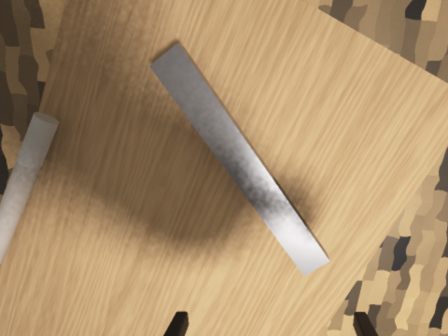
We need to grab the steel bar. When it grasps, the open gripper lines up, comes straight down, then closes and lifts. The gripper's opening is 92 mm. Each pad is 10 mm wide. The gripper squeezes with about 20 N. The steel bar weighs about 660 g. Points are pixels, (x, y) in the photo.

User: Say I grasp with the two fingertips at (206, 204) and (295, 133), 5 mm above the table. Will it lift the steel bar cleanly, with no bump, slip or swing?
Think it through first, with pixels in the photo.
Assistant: Way in: clear.
The fingers overlap it by 11 mm from their tips.
Width at the pads: 25 mm
Once gripped, the pads press on it about 5° from head-on.
Weight: about 660 g
Center of mass: (249, 170), 0 mm horizontally from the middle of where it's gripped
The pads can hold that.
Answer: Yes.
